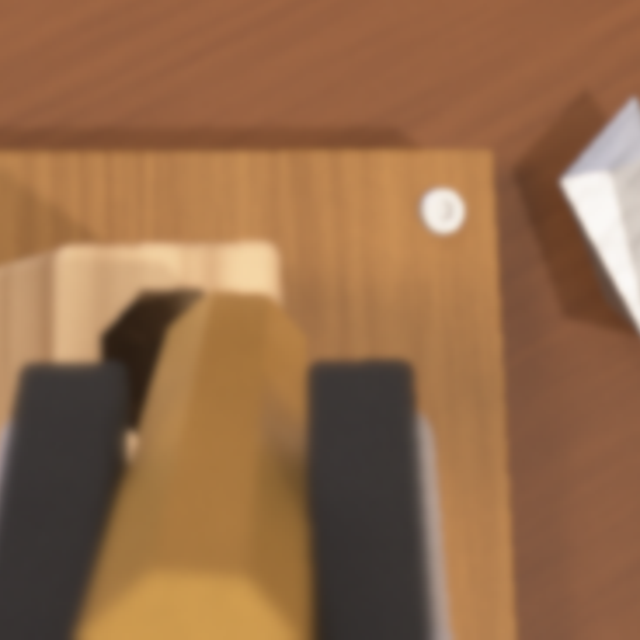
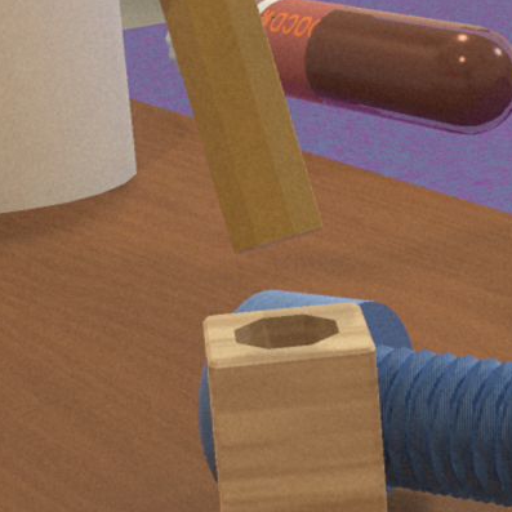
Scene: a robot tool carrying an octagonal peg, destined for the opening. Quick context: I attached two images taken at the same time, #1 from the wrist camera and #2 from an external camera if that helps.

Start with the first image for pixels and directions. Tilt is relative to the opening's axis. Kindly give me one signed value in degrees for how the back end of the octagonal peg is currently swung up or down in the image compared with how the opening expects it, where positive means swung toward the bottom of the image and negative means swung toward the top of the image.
+11°
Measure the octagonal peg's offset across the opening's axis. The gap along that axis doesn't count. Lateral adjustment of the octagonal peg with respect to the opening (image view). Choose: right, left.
Left
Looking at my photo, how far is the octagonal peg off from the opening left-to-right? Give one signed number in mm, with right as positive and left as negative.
+1.7 mm
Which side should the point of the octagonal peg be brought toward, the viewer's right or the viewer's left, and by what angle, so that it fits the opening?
The viewer's left, 17°
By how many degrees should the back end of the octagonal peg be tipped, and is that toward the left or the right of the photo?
17°, toward the right.
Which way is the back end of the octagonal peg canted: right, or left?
It's canted left.
